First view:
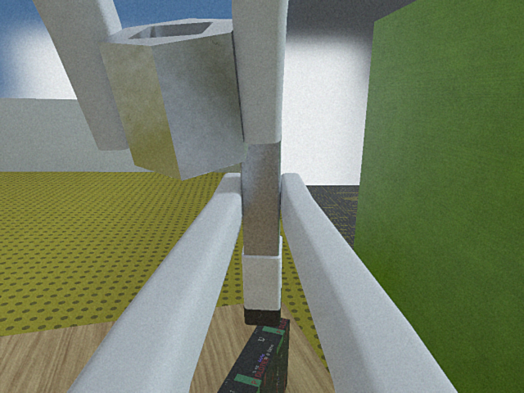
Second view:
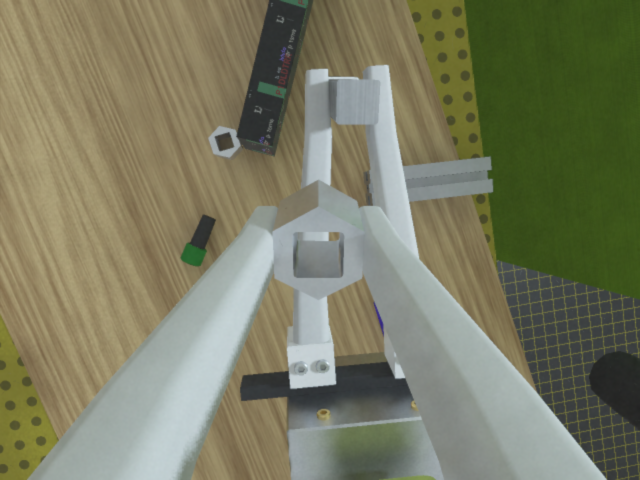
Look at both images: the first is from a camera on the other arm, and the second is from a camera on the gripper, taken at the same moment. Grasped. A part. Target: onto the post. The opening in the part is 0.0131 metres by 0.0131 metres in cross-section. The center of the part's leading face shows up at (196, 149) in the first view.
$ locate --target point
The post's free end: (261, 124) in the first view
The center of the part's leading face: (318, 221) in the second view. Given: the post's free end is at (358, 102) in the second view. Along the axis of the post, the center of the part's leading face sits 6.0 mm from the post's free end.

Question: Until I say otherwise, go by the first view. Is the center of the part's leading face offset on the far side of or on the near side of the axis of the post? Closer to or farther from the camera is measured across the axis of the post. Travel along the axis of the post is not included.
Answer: Near side

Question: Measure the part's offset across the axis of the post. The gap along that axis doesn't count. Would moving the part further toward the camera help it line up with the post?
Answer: No

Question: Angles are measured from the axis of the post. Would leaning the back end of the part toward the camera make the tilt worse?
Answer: Yes

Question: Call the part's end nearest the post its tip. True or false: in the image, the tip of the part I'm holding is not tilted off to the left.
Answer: True

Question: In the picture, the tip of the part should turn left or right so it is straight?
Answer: left

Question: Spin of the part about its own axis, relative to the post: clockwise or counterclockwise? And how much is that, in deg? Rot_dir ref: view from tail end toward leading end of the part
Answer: Counterclockwise, 1 degree
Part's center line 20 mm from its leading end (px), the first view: (177, 54)
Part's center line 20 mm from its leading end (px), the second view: (318, 248)
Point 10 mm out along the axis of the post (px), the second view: (363, 104)
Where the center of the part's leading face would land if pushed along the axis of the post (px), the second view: (317, 215)
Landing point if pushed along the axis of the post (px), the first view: (198, 174)

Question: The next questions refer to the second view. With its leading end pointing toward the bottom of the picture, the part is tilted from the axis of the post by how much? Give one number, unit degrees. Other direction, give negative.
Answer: -4
